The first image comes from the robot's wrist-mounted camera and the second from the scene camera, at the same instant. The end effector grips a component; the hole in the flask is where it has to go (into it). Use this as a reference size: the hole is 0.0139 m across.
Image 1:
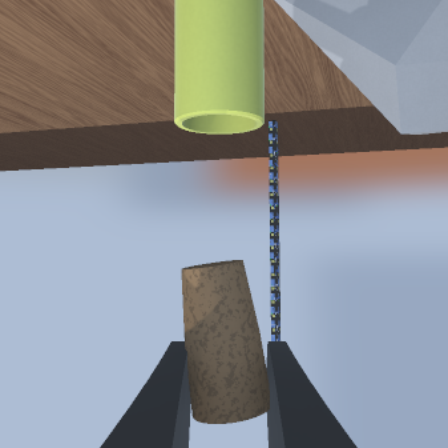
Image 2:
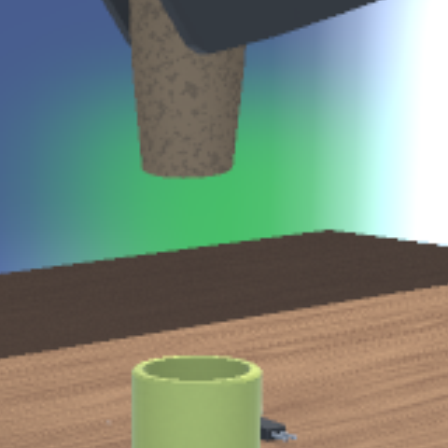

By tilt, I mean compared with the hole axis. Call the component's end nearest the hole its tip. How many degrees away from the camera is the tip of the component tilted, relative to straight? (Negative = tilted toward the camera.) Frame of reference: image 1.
-3°

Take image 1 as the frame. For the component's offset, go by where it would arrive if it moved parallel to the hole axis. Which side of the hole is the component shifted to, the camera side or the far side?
The far side, 0.9 mm.

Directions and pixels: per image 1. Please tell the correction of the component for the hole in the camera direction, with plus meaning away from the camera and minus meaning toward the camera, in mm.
-0.9 mm

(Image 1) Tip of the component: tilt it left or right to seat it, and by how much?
Right by 8°

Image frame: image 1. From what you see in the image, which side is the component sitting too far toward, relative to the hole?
The left

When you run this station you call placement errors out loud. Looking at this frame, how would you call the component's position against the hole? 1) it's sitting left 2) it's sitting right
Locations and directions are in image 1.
1

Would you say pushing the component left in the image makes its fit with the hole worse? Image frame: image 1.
Yes
